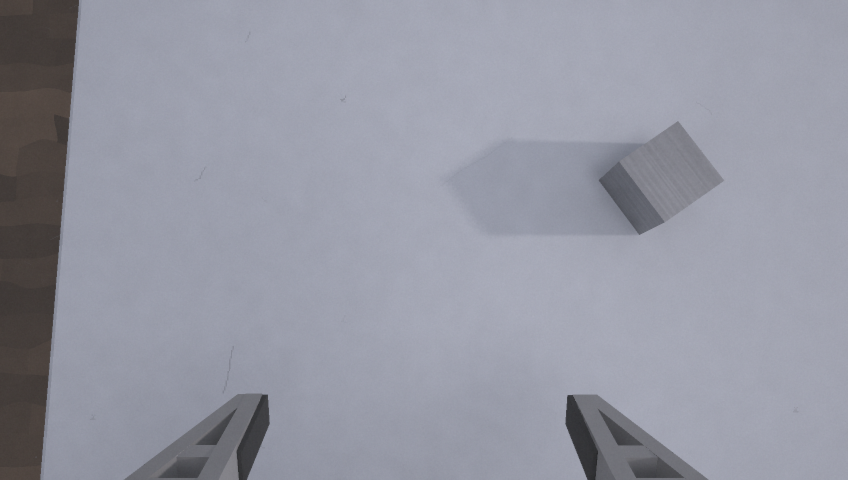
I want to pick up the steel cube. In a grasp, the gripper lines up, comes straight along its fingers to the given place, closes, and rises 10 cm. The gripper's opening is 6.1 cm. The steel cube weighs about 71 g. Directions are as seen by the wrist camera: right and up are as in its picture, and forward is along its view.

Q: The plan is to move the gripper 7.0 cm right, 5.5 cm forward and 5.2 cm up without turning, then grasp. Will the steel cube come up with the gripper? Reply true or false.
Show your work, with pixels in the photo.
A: Open fingertips: [554, 180] and [764, 181]
Their height above the table: 1.2 cm
Way in: clear.
The fingers overlap it by 1.1 cm from their tips.
Width at the pads: 2.8 cm
Once gripped, the pads press on it about 5° from head-on.
Weight: about 71 g
Center of mass: [657, 180]
The pads can hold that.
Answer: true
